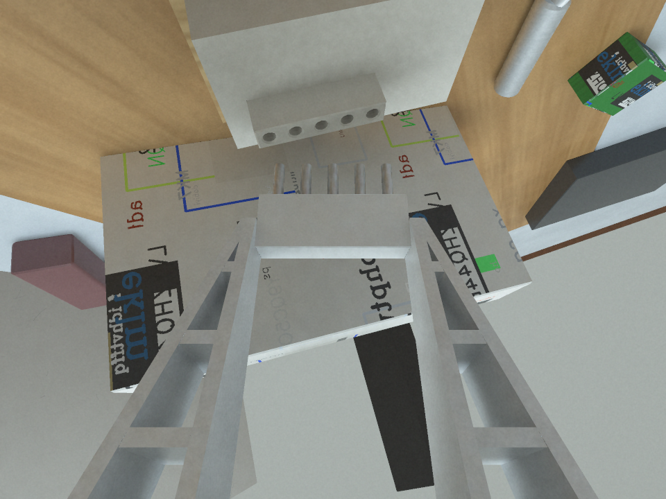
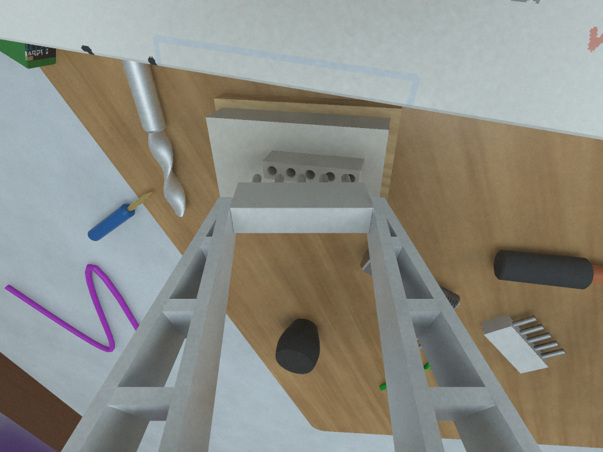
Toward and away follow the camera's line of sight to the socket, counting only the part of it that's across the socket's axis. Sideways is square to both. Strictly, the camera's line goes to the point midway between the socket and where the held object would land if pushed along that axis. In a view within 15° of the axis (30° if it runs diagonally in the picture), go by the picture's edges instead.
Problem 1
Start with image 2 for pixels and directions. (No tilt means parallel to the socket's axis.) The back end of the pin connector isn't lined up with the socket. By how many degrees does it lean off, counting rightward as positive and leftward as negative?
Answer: +14°
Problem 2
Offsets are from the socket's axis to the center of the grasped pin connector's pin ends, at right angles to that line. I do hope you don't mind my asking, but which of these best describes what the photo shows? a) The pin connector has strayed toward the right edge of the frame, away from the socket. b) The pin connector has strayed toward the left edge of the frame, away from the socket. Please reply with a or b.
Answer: b
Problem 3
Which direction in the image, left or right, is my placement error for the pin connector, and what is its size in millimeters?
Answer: Left, 2.2 mm
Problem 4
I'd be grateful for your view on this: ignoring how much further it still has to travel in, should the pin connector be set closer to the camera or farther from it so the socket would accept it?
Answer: farther
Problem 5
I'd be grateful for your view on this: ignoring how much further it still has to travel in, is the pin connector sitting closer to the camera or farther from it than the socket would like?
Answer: closer
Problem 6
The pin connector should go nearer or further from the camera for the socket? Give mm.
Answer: Further, 3.8 mm.
